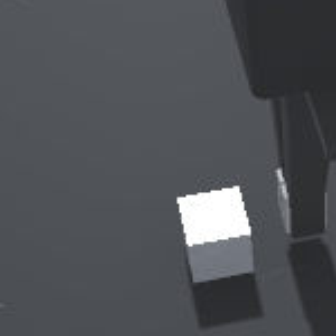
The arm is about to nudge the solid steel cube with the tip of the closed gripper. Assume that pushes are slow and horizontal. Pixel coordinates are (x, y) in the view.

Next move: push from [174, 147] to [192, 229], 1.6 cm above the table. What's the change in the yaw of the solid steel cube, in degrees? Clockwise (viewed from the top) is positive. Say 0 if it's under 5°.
-34

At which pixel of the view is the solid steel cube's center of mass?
[216, 235]

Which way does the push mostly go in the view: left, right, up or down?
down
